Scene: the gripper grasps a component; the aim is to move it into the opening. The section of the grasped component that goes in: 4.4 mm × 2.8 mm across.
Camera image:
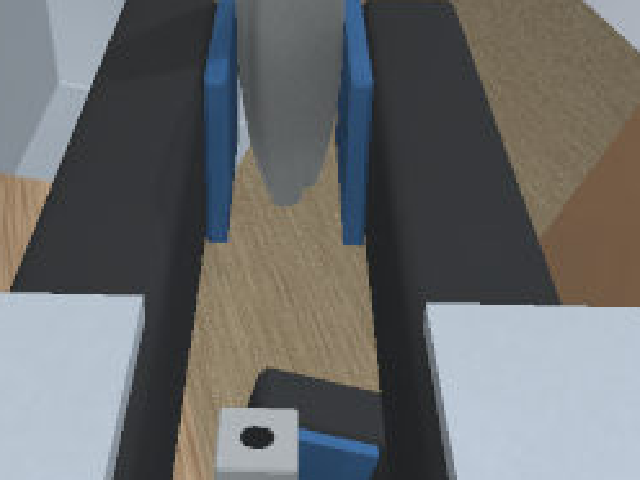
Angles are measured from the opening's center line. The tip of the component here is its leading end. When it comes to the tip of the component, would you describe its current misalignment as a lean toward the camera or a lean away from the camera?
Away

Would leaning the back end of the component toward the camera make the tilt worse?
Yes

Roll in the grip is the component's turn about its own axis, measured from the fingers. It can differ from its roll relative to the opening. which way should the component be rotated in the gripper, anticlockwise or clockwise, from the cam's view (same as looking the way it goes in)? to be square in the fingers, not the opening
clockwise

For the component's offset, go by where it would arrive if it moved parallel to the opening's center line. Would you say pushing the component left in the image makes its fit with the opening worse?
No

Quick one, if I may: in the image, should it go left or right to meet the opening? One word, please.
left

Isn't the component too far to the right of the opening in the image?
Yes

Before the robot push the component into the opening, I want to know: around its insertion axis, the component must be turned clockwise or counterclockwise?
Clockwise

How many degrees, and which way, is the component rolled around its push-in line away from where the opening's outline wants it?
20.8° counterclockwise.

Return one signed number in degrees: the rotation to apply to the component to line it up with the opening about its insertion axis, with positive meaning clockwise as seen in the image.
20.8
